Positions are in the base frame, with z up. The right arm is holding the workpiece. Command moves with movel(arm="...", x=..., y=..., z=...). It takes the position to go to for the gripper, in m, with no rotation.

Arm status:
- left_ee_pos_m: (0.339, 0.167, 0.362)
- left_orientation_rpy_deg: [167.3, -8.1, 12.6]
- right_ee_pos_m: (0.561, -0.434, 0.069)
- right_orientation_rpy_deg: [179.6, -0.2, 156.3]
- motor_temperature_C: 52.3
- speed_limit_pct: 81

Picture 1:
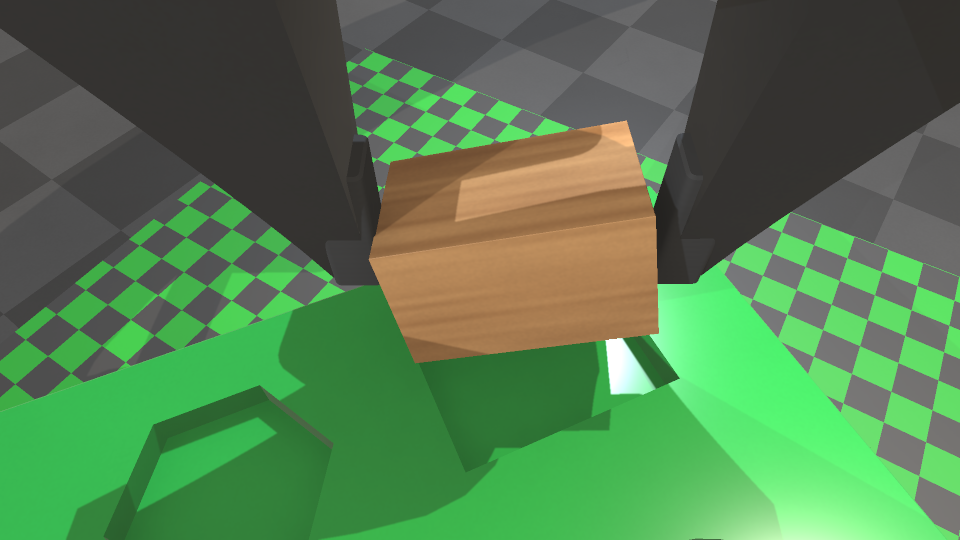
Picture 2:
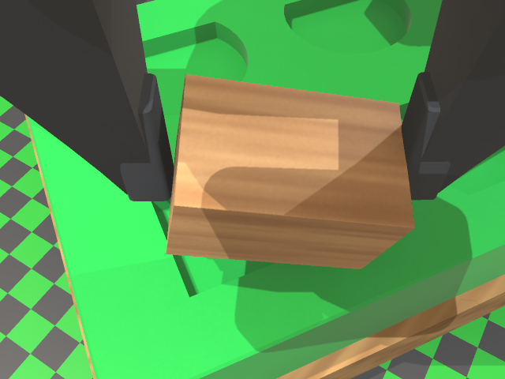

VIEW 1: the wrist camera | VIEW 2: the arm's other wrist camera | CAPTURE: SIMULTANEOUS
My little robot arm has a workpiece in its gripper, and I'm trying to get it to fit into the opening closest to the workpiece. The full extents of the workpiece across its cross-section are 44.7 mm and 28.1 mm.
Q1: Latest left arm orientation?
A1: [167.3, -8.1, 12.6]
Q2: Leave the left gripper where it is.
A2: movel(arm="left", x=0.339, y=0.167, z=0.362)
